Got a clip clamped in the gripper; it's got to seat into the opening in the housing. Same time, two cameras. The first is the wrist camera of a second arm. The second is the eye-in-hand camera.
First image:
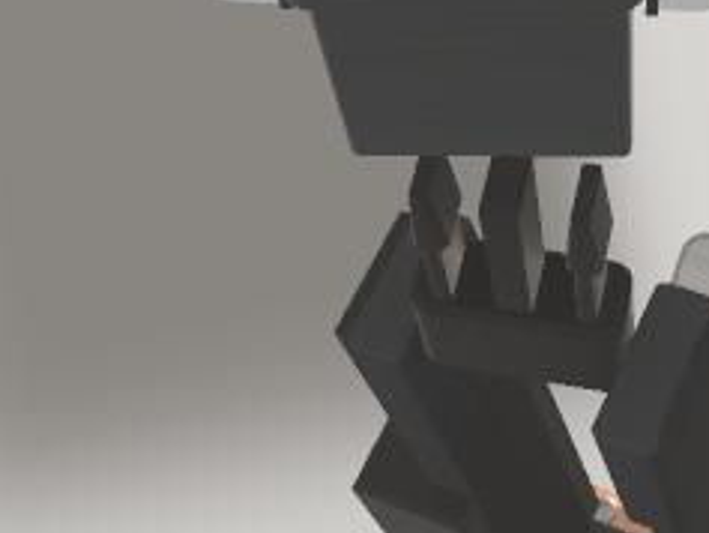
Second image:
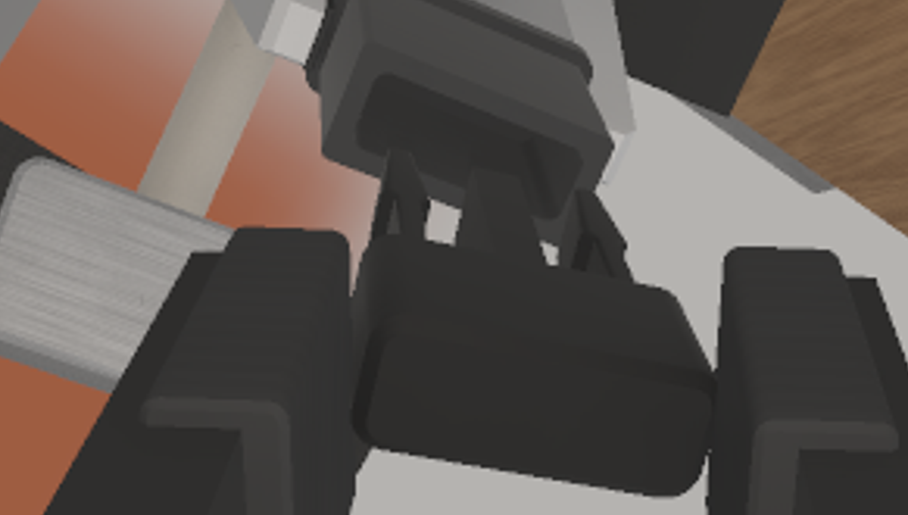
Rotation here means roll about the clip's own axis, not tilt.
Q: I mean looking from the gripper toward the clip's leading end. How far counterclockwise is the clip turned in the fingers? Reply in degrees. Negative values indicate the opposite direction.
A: -12.9

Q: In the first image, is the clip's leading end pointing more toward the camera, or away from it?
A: toward

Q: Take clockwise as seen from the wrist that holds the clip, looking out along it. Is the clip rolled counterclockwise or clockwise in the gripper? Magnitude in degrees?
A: clockwise, 12.9 degrees

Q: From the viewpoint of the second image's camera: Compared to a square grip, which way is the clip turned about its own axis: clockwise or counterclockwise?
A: clockwise

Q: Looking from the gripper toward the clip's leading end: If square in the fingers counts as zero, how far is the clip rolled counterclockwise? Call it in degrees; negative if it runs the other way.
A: -12.9
